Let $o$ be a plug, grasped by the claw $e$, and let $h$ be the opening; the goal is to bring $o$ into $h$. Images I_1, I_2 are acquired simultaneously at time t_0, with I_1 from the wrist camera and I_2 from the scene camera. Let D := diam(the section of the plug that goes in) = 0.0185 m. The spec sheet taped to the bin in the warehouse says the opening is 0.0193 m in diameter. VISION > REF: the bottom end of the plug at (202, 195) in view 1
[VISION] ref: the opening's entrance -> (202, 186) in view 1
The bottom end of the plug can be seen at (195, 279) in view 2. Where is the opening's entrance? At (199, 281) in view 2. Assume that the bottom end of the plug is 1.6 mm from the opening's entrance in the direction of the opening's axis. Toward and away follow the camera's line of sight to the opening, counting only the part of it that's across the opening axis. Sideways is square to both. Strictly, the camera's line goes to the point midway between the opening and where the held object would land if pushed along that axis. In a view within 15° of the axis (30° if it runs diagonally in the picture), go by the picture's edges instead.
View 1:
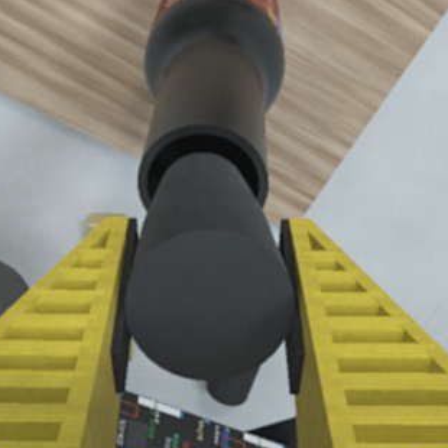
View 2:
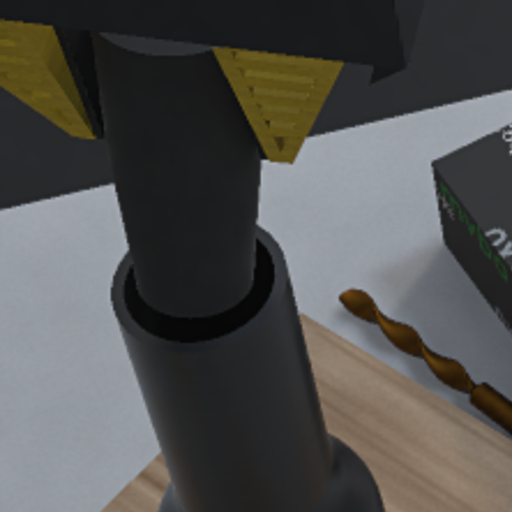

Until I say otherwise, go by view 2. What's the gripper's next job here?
Swing the plug's rear end 9 degrees left and 8 degrees closer to the camera, pivoting on its tip. Move the plug 0.7 mm farther from the camera. Then guide it straight in.
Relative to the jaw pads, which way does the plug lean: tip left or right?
left
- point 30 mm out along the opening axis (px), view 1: (192, 290)
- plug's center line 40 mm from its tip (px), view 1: (209, 298)
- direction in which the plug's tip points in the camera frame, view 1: [-0.04, -0.41, 0.91]
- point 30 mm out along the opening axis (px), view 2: (154, 127)
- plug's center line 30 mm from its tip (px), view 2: (181, 92)
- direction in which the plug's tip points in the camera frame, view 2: [-0.09, 0.78, 0.62]
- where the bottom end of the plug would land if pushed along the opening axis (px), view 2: (197, 286)
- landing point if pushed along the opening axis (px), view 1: (202, 190)
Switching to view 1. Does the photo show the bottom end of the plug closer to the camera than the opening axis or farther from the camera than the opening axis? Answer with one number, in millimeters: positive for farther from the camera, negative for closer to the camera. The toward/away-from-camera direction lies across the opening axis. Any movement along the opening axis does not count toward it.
0.8
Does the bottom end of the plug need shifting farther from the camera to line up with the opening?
no
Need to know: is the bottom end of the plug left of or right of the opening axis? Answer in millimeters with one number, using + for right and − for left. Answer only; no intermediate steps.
0.1
